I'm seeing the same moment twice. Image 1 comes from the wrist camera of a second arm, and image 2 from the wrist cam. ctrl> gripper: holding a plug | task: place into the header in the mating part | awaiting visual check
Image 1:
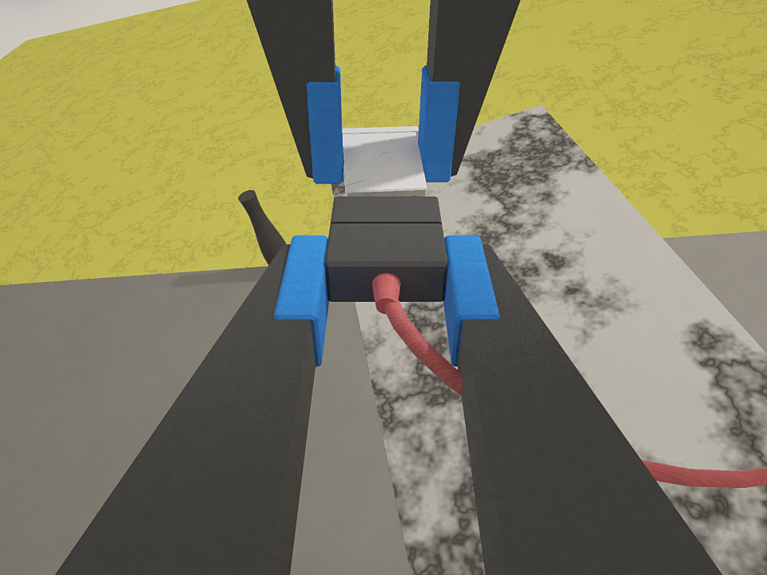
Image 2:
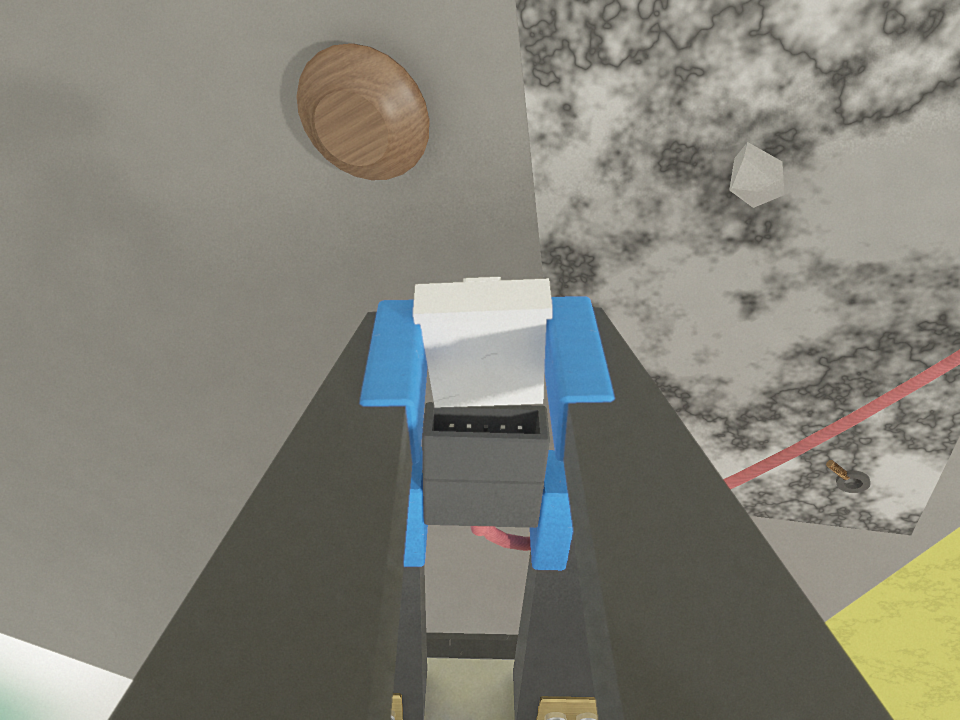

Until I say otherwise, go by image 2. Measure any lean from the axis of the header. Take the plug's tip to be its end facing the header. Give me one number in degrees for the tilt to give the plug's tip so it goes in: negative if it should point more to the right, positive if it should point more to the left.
+4°
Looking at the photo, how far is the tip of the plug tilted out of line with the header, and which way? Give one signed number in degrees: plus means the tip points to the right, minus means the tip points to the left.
4°
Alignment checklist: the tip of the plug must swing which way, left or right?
left
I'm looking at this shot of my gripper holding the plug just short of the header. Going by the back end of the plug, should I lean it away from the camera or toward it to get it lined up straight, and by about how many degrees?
Away from the camera, 12°
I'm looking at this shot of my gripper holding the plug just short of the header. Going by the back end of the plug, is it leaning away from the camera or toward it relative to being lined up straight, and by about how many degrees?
Toward the camera, 12°
